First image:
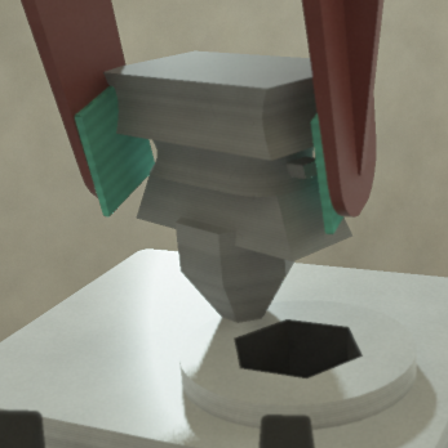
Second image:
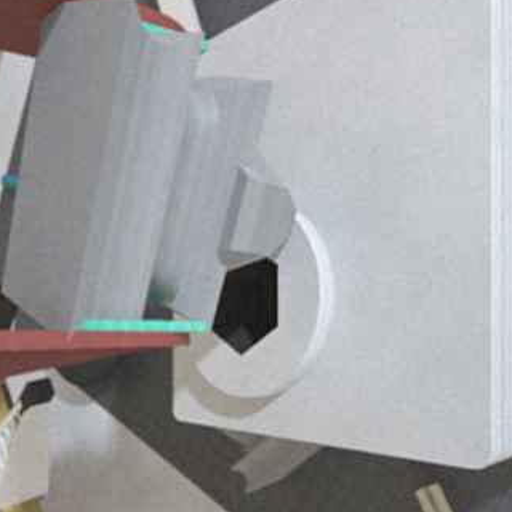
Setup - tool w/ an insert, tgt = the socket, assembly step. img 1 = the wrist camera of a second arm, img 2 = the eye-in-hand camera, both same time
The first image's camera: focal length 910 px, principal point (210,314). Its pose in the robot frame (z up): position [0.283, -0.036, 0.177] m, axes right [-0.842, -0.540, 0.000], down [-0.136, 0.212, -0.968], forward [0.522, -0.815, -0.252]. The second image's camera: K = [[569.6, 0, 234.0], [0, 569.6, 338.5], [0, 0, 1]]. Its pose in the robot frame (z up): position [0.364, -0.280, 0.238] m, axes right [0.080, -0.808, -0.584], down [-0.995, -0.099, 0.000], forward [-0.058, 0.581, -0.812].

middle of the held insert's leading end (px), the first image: (244,312)
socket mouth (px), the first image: (296,346)
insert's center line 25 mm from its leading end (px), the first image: (236,207)
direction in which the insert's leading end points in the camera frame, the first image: [0.08, 0.91, 0.40]
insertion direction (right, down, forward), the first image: [0.08, 0.91, 0.40]
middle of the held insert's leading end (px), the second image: (278,219)
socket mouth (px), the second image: (241,298)
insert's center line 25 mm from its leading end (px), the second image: (195,200)
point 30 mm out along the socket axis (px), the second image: (139,291)
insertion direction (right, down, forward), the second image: [0.72, 0.00, 0.69]
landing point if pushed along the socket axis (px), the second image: (279,219)
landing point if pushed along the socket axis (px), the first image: (244,313)
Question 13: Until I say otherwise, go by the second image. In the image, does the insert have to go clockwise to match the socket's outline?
No.
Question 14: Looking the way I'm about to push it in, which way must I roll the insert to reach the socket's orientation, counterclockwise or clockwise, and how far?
Counterclockwise, 21°.
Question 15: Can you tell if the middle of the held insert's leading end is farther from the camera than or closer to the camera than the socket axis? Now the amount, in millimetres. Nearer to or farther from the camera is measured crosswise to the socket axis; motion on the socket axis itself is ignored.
9 mm closer
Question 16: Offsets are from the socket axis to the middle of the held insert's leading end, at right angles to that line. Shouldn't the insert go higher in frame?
No
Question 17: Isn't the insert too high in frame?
Yes
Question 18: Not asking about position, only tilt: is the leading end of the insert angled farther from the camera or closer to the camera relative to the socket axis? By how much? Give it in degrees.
0°
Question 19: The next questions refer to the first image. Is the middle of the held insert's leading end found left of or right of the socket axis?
left
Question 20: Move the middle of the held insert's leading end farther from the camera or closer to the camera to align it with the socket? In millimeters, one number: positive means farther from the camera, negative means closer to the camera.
-19
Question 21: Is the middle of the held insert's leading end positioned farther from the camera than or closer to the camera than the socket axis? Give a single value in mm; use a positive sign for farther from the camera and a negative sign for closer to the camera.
19
